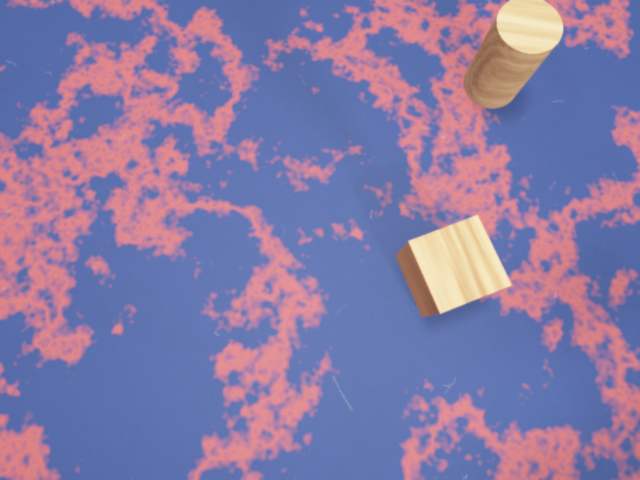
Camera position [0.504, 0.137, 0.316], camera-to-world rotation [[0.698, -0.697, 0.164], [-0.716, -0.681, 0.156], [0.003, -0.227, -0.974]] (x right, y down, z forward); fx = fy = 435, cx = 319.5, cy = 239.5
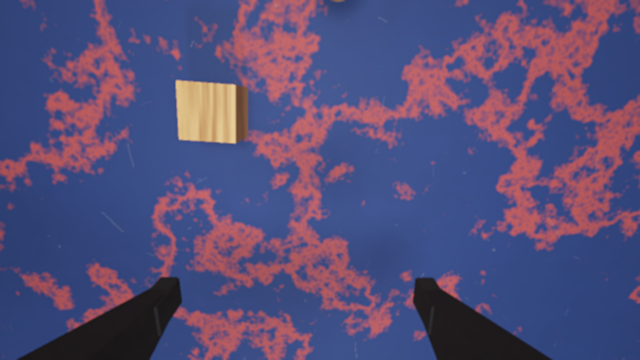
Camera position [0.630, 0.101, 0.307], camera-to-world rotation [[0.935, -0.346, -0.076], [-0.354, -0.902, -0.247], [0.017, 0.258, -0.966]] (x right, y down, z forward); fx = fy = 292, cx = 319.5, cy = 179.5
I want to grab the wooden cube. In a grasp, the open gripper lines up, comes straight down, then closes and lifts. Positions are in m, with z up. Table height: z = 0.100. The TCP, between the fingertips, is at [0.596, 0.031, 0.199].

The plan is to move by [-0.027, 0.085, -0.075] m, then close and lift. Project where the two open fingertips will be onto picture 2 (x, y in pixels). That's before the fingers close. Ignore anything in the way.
[129, 112] and [292, 114]

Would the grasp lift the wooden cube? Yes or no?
Yes
